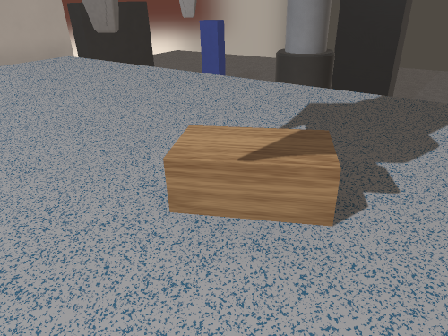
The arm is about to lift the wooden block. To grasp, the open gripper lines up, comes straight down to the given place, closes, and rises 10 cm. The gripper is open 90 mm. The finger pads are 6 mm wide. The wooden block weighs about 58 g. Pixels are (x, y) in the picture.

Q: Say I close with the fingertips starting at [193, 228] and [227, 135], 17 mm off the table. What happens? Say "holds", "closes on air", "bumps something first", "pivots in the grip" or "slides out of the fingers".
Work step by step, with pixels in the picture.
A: Way in: clear.
The fingers overlap it by 13 mm from their tips.
Width at the pads: 42 mm
Once gripped, the pads press on it head-on.
Weight: about 58 g
Center of mass: [252, 169], 18 mm horizontally from the middle of where it's gripped
The pads can hold that.
Answer: holds
